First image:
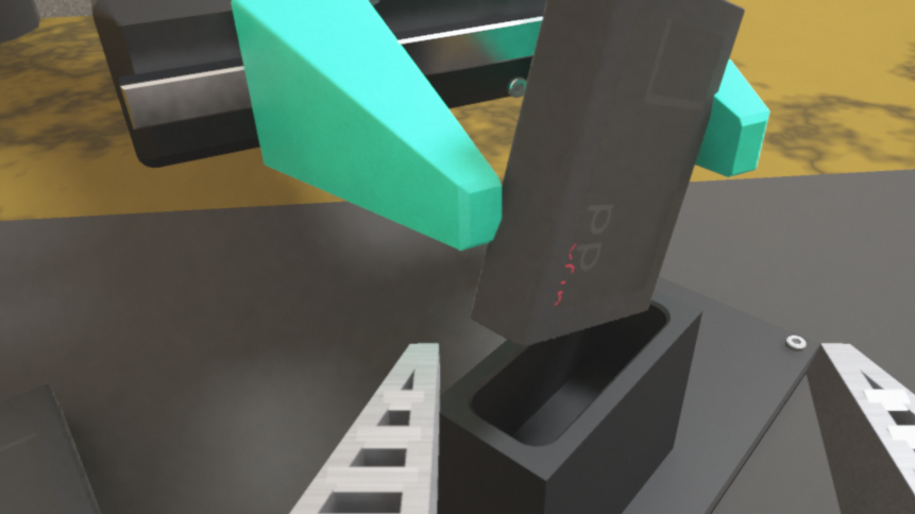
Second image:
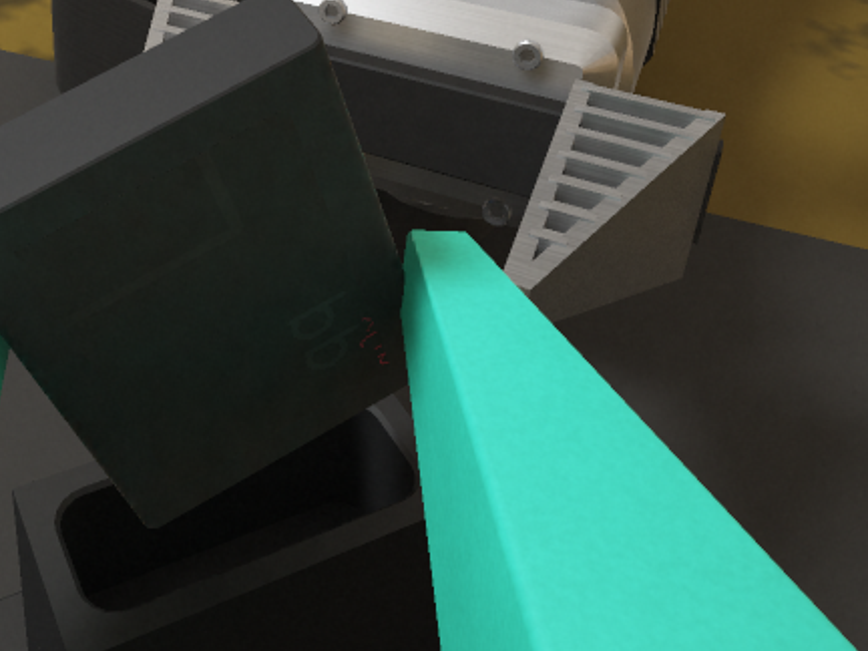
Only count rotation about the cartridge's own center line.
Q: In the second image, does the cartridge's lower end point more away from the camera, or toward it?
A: Away
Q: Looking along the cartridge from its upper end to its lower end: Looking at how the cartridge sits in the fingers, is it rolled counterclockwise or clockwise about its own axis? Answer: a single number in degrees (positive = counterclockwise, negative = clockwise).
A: 23
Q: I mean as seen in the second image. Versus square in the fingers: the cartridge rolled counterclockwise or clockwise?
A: Counterclockwise
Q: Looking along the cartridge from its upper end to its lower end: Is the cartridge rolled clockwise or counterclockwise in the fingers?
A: Counterclockwise
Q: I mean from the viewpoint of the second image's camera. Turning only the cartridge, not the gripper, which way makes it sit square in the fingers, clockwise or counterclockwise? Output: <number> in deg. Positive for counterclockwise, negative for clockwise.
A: -23
